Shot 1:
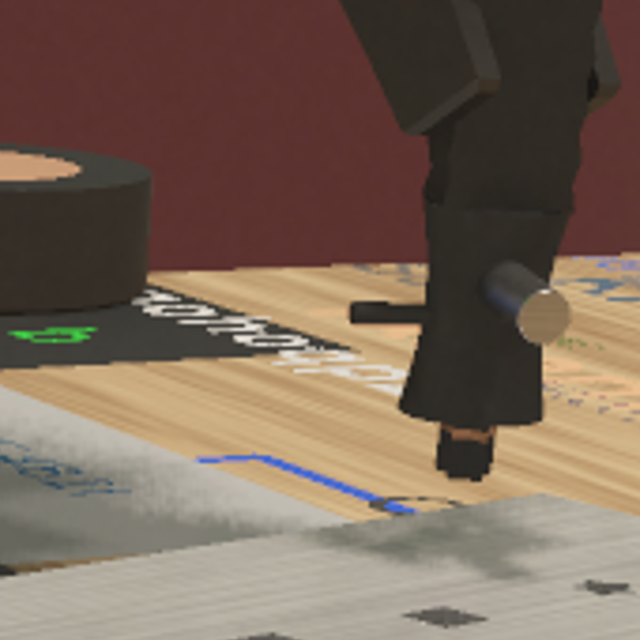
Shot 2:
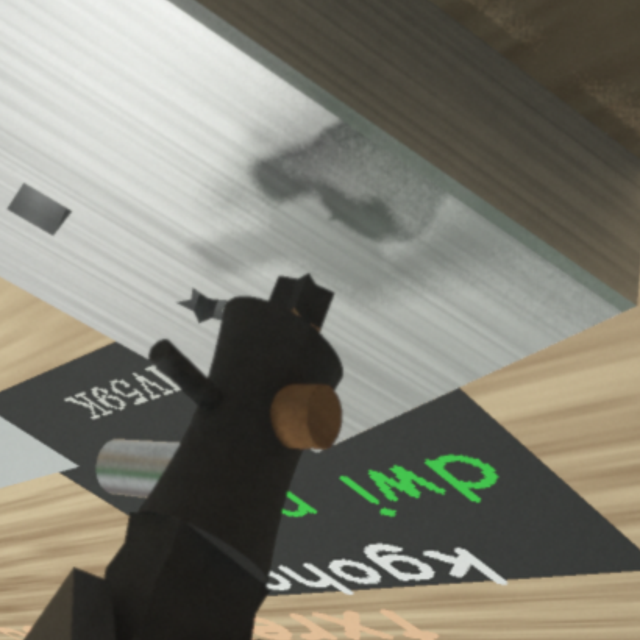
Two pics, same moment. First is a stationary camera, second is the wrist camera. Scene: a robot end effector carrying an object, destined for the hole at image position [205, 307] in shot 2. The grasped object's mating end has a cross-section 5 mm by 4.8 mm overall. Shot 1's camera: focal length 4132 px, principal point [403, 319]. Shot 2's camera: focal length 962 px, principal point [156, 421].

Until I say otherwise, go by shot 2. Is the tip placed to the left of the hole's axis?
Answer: No
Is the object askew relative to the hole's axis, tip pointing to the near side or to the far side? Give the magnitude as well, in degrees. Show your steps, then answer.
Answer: If it were straight, the object would be seen about 53° from end-on
It's seen about 59° from end-on
Its tail end leans 59 - 53 = 6° to the far side, so its tip points to the near side
=> 6° to the near side
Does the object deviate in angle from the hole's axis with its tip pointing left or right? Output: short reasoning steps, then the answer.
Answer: Tip at [306, 288]
30 mm back along its center line: [177, 616]
If it were straight, that would be at [207, 617]
The difference has a component of 28.0 px left
At about 13.86 px/mm, that's 28.0 / 13.86 = 2.0 mm
Its tail end leans asin(2.0 / 30) = 4° that way, so its tip points right
=> Right
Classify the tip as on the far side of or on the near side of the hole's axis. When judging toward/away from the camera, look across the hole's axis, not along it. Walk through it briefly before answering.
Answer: Shot 2: tip at [306, 288], hole at [205, 307]
Shot 1: tip at [462, 474], hole at [605, 588]
Let g be the gap along the axis, d the offset away from shot 2's camera, and s the offset to the right in shot 2
s ≈ 8.4 mm
In shot 2 it looks -4.4 mm out along the axis: 0.83 g + 0.56 d - 0.03 s = -4.4
In shot 1 it looks -13.1 mm across the axis (right is positive): 0.95 d + 0.32 s = -13.1
Solving: g = 6.2 mm, d = -16.6 mm
=> Near side
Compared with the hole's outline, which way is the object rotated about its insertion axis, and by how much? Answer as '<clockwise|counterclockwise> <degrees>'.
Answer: clockwise 25
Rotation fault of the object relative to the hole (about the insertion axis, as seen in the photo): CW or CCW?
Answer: CW
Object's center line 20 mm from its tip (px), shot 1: [491, 255]
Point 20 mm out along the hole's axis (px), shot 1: [620, 355]
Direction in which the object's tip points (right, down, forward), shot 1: [-0.12, 0.96, 0.26]
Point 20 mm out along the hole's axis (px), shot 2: [146, 474]
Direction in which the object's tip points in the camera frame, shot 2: [0.37, -0.86, 0.35]
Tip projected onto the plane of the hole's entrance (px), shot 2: [322, 232]
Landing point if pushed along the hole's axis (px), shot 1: [458, 544]
